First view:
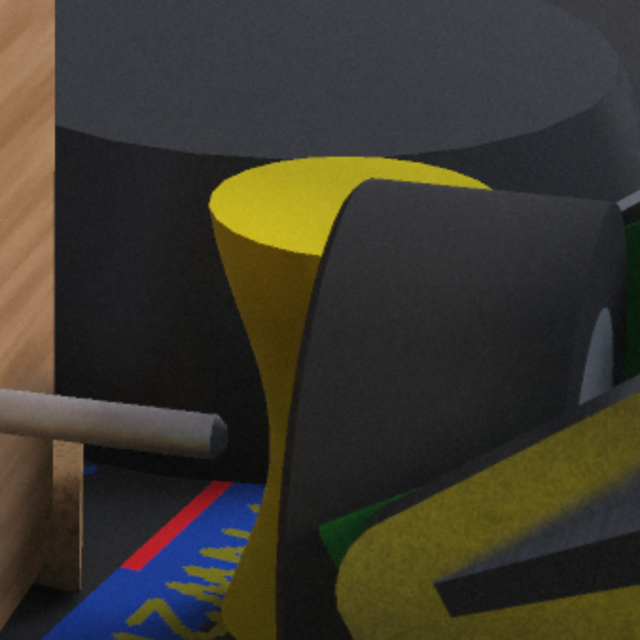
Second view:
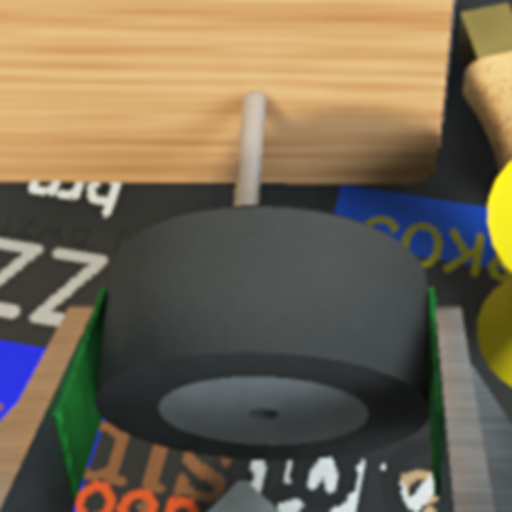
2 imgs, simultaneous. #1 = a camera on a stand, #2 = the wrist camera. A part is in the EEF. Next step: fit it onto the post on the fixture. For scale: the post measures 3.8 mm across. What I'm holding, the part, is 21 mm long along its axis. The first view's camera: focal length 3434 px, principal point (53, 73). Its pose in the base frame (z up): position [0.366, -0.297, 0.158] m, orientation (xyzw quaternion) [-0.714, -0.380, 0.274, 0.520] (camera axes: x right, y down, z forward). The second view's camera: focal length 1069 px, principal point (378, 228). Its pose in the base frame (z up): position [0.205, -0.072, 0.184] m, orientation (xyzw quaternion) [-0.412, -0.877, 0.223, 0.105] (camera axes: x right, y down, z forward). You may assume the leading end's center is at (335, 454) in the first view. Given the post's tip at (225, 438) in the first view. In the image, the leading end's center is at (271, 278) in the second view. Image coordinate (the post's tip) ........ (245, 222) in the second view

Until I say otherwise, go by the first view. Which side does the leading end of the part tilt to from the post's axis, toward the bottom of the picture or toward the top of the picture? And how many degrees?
0°

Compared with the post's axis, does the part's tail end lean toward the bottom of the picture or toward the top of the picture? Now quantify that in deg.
0°

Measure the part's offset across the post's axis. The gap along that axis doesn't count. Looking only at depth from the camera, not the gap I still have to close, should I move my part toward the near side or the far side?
Toward the near side.

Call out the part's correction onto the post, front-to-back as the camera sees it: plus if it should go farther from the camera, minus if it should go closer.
-4.8 mm

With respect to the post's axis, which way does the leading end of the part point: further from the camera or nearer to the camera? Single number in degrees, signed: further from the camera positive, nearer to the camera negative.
0
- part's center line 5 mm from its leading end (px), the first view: (393, 461)
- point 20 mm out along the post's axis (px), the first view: (464, 467)
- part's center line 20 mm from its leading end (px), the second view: (264, 406)
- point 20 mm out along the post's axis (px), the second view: (235, 344)
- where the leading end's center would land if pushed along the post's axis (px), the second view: (274, 229)
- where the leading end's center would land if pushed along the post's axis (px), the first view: (237, 442)
